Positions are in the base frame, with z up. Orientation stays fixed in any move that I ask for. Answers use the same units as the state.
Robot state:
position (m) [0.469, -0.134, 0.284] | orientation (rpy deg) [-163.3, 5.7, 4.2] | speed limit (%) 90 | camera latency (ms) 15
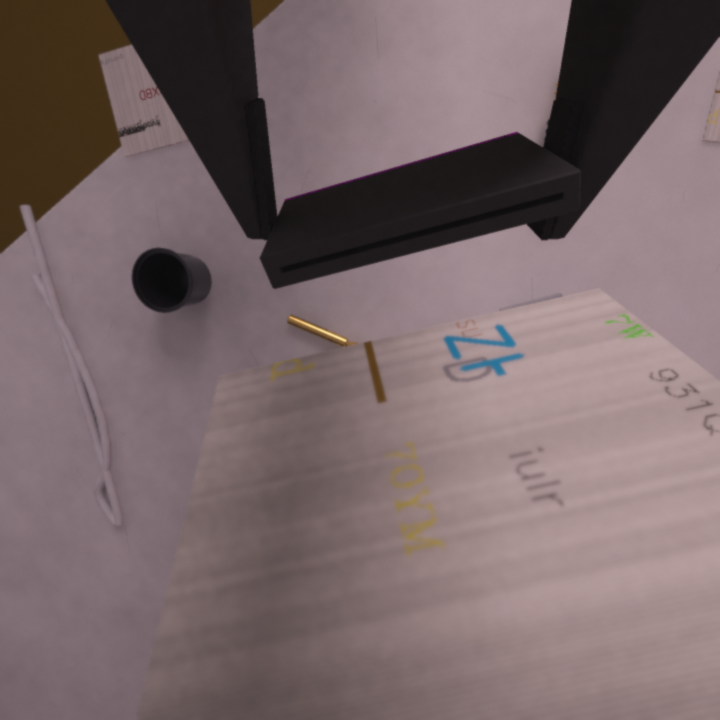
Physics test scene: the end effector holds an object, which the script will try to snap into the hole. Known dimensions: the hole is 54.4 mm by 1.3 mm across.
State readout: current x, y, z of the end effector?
[0.469, -0.134, 0.284]
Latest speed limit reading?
90%
